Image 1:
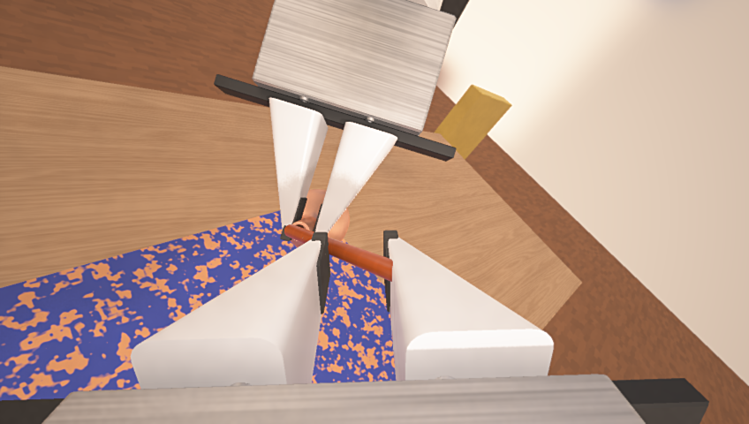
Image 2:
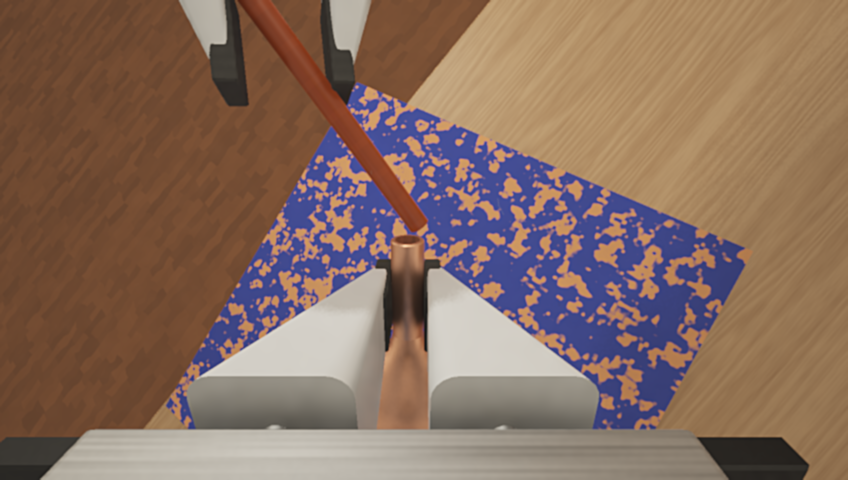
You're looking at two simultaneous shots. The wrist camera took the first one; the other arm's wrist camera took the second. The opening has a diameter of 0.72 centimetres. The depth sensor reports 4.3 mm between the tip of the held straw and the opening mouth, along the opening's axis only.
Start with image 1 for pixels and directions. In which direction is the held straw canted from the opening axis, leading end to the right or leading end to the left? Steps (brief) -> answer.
Leading end at [290, 230]
50 mm back along its center line: [344, 252]
If it were straight, that would be at [255, 249]
The difference has a component of 84.1 px to the right
At about 2.99 px/mm, that's 84.1 / 2.99 = 28.1 mm
Its rear end leans asin(28.1 / 50) = 34° that way, so its leading end points to the left
Answer: left

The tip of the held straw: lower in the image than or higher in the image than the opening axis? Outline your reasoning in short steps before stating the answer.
Leading end at [290, 230], opening at [299, 231]
Gap along the axis ≈ 4.3 mm
Pushed straight in, it lands at [292, 229]
Its miss has a component of 2.3 px toward the top of the picture
Scale that way ≈ 2.07 px/mm
Offset = 2.3 / 2.07 = 1.1 mm
Answer: higher

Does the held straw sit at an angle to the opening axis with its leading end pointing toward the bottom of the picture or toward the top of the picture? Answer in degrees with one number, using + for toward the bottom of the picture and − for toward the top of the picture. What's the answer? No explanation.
-3
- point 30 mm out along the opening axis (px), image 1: [284, 241]
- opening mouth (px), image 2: [407, 239]
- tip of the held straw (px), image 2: [419, 225]
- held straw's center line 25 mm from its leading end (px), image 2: [366, 153]
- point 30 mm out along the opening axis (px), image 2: [406, 132]
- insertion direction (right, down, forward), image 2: [-0.01, 0.94, 0.34]
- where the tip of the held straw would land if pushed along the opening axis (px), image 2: [419, 239]

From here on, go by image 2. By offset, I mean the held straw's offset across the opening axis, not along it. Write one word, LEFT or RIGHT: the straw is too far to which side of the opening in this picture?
RIGHT

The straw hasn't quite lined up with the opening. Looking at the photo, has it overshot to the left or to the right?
It has overshot to the right.
